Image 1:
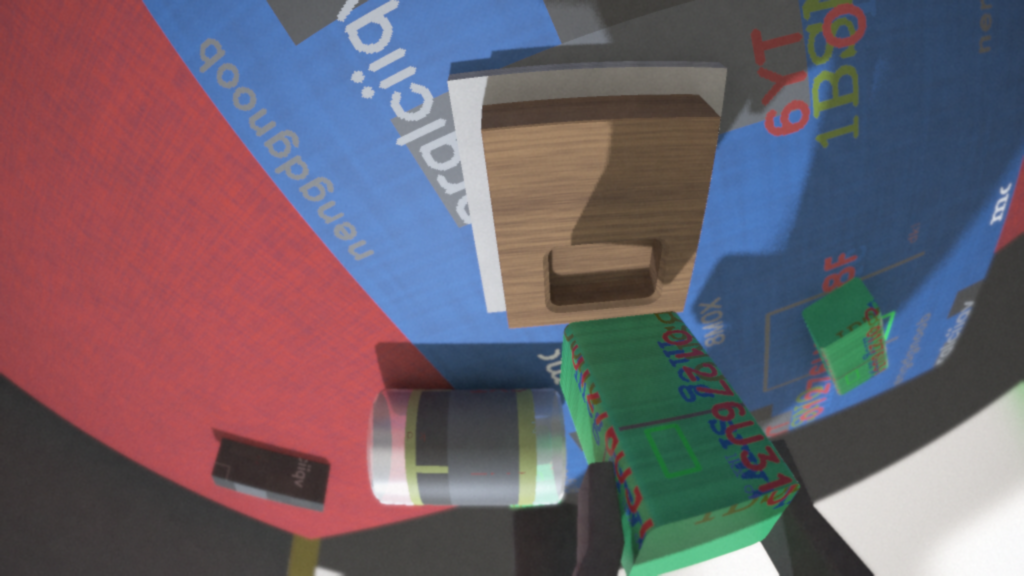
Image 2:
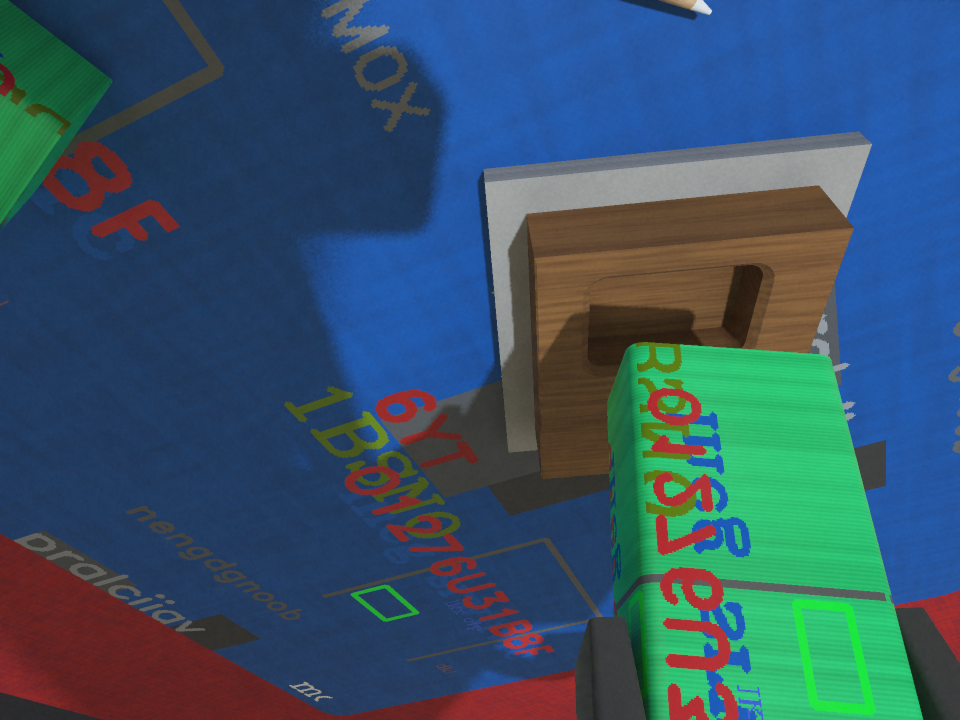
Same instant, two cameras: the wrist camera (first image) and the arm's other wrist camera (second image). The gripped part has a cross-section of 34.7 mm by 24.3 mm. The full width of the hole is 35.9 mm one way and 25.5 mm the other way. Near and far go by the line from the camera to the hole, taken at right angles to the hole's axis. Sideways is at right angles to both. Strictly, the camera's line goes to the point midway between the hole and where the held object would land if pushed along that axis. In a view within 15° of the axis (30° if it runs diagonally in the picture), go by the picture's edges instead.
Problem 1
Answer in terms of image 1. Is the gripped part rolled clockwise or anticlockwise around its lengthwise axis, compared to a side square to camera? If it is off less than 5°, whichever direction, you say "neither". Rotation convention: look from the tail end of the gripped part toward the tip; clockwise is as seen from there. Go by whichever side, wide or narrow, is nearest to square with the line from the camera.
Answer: Clockwise
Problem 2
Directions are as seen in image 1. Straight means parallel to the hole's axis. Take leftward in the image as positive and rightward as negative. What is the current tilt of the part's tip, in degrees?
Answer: 10°
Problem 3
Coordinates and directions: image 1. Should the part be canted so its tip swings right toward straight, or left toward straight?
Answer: Right
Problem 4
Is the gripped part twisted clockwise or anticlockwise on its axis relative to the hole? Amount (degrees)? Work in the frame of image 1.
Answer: Clockwise, 6°
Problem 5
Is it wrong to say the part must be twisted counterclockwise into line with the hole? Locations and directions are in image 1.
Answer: No
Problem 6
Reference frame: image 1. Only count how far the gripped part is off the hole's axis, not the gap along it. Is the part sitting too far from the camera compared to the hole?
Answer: Yes
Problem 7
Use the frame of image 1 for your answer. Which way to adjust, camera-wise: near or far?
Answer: Near.
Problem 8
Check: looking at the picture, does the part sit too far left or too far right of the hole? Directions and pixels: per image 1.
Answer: Too far left
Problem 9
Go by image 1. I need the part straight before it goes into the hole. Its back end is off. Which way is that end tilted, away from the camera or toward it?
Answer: Toward the camera.
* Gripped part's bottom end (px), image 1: [619, 351]
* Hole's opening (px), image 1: [606, 277]
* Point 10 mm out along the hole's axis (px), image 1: [612, 300]
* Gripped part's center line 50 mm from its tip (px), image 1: [691, 488]
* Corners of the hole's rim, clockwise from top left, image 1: [548, 251], [665, 241], [655, 300], [550, 310]
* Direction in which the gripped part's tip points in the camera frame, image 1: [-0.15, -0.50, 0.85]
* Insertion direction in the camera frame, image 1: [-0.04, -0.69, 0.72]
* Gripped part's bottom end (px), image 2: [710, 385]
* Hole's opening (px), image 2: [672, 323]
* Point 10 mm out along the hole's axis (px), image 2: [685, 355]
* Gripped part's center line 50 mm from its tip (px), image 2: [750, 686]
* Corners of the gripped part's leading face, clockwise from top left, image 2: [629, 340], [837, 355], [780, 422], [604, 409]
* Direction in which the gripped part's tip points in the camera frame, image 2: [0.08, -0.84, 0.54]
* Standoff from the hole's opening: 24.5 mm
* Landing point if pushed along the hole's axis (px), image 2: [676, 301]
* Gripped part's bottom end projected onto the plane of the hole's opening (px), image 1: [605, 291]
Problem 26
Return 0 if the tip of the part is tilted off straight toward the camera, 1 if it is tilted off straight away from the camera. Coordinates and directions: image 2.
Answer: 0
